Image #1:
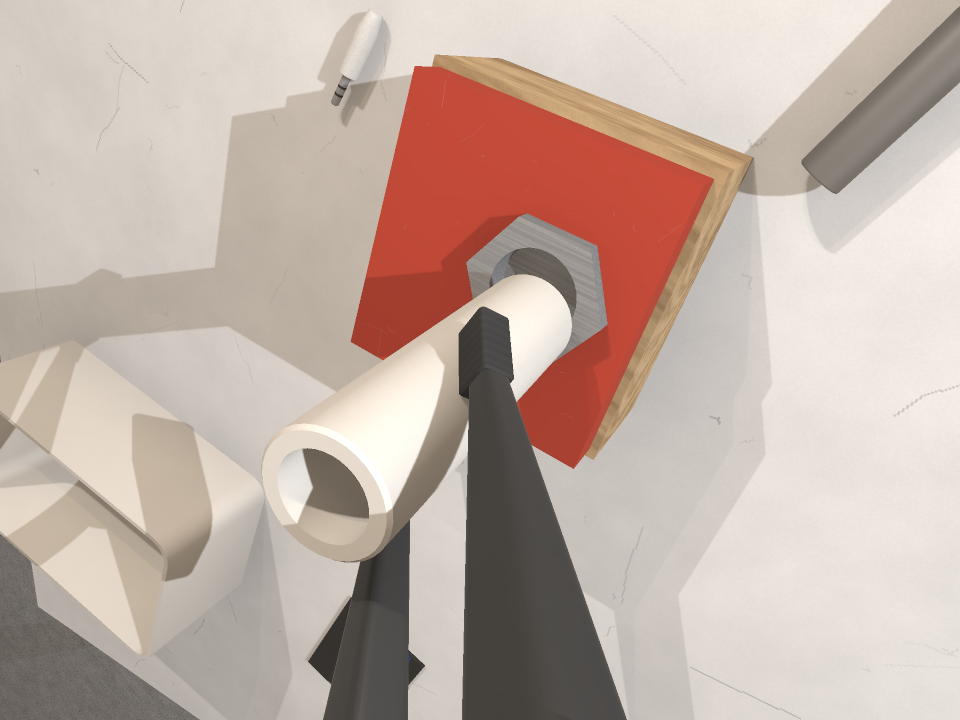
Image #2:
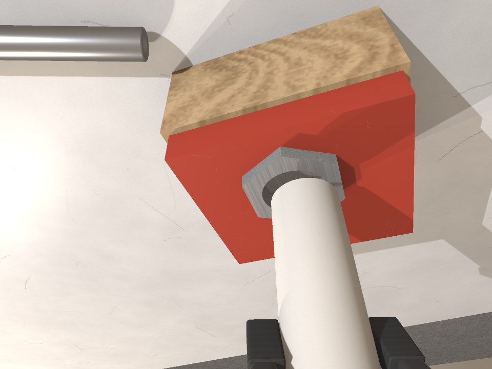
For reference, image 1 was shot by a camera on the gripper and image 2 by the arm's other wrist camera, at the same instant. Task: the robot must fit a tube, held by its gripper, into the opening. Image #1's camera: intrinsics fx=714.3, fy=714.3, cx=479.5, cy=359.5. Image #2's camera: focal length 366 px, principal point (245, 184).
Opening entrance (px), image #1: (531, 294)
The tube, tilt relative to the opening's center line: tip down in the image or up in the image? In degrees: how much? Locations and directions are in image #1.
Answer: Up, 1.4°
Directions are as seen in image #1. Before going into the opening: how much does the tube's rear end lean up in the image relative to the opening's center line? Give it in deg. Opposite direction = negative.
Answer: -1.4
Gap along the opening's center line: 8.7 mm
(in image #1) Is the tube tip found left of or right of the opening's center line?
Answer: Right
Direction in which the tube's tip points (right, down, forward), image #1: [0.41, -0.35, 0.84]
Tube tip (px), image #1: (526, 320)
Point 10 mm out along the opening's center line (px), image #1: (517, 303)
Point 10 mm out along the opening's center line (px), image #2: (297, 211)
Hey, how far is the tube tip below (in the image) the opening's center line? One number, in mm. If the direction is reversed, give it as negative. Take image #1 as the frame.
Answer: 4.9
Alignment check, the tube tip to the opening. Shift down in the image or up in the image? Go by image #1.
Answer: Up
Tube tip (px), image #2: (304, 201)
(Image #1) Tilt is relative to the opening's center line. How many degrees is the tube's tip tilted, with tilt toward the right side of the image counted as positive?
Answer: -3.3°
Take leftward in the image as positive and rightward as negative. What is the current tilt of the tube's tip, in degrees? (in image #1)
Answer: 3.3°
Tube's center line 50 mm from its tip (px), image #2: (323, 325)
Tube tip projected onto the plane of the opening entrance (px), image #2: (302, 185)
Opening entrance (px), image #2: (294, 192)
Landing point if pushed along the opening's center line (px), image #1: (538, 312)
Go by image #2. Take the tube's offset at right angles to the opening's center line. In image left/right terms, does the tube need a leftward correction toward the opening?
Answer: Yes
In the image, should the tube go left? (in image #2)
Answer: Yes
